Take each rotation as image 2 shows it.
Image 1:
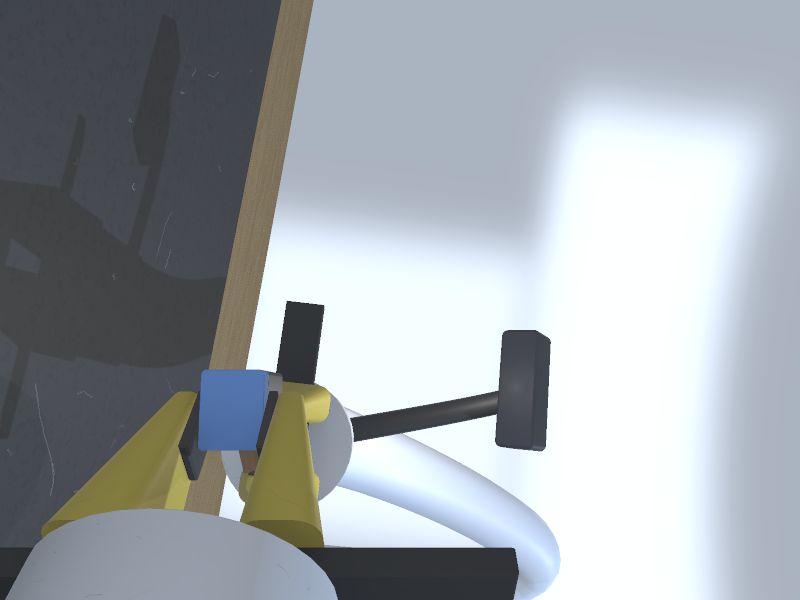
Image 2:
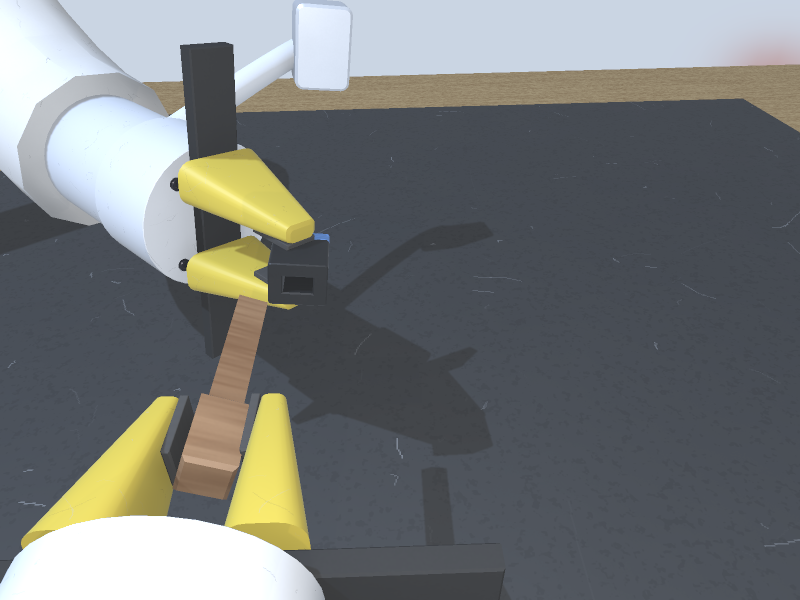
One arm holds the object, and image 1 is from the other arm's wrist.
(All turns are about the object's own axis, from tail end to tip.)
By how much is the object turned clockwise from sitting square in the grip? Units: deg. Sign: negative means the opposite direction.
22
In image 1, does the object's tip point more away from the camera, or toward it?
Toward
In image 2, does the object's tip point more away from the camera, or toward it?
Away
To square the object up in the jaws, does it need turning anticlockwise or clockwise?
Anticlockwise
